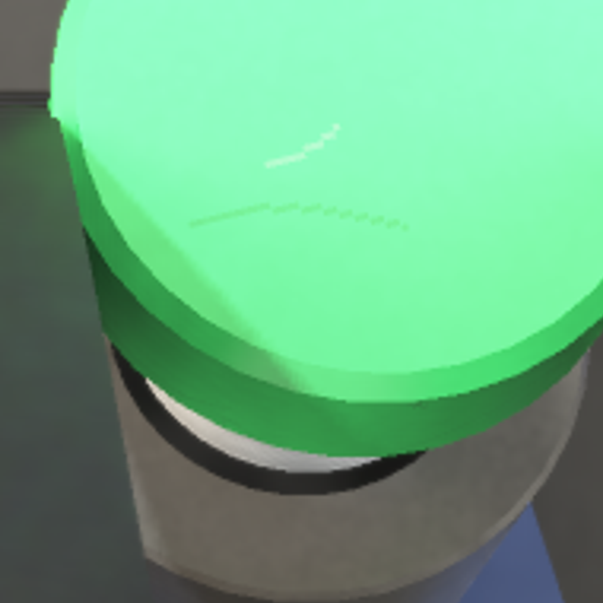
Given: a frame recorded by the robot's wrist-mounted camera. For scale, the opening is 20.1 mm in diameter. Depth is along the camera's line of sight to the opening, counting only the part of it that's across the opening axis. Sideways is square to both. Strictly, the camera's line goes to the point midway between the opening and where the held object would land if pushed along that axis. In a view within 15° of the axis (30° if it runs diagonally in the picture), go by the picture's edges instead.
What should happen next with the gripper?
It's lined up and straight, so guide it straight in.
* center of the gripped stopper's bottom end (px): (302, 297)
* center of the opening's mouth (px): (297, 311)
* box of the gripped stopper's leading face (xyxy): [123, 131, 481, 470]
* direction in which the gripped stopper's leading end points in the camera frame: [0.00, 0.34, 0.94]
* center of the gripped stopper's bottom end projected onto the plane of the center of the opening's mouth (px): (297, 310)
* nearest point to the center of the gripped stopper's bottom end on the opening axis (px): (301, 298)
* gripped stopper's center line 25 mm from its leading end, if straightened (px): (364, 121)
